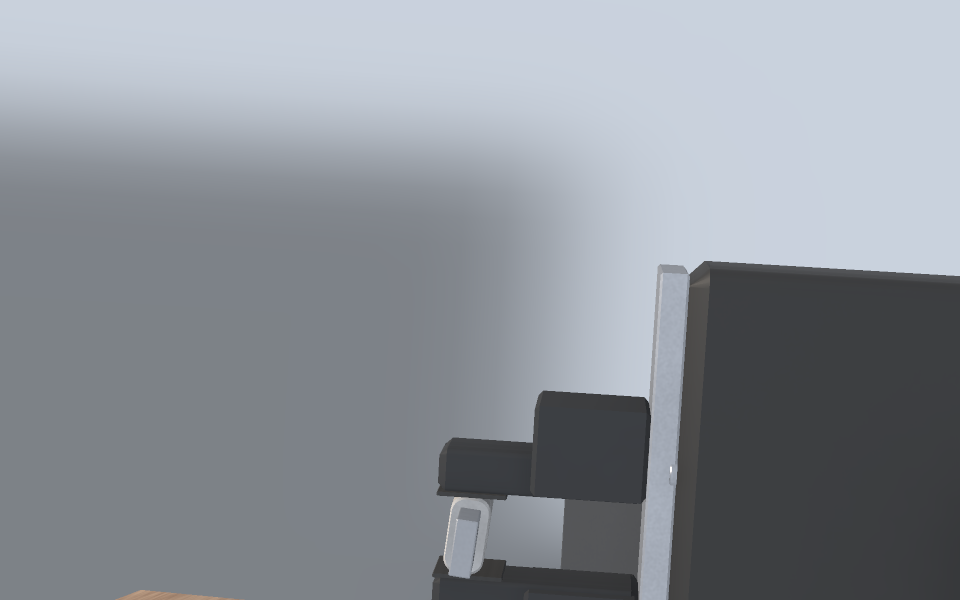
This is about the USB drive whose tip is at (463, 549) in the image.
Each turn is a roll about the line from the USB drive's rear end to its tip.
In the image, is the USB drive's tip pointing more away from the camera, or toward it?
Toward

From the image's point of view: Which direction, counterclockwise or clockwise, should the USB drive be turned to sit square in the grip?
Counterclockwise

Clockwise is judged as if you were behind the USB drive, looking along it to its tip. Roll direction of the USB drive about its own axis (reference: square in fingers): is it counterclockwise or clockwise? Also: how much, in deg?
Counterclockwise, 5°

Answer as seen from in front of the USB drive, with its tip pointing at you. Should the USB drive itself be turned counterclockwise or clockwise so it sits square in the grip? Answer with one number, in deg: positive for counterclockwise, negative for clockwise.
5
